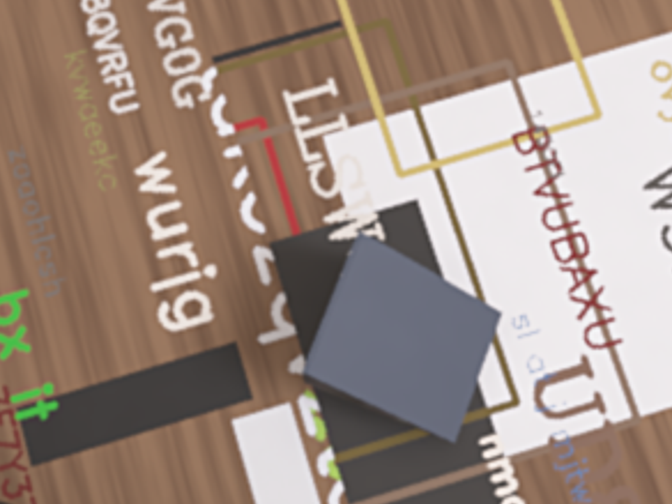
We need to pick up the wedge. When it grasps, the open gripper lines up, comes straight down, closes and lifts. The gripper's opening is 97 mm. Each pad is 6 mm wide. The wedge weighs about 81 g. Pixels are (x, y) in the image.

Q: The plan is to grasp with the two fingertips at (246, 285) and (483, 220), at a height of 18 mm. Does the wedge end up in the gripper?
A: No
